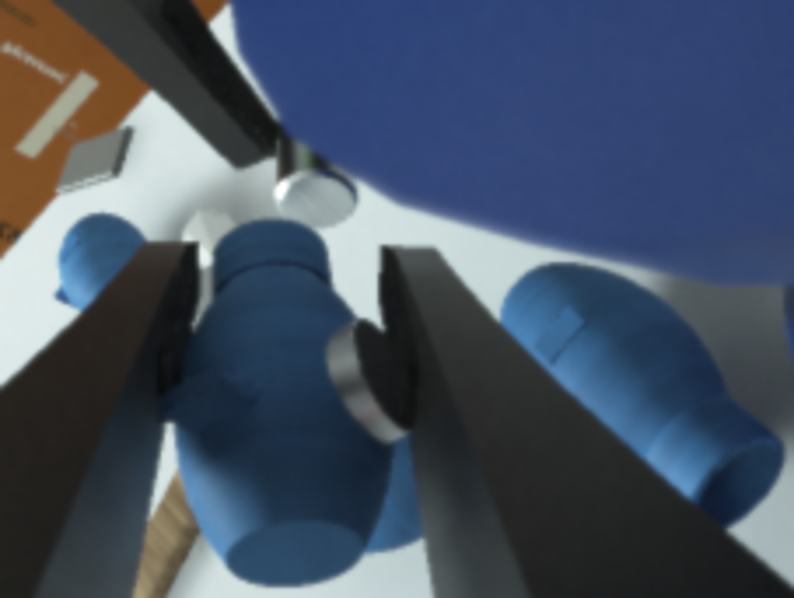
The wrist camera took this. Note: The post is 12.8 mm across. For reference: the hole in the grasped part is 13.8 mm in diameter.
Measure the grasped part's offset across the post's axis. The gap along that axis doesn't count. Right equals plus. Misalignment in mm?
-6.9 mm
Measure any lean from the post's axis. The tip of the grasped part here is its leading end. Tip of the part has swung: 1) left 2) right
1
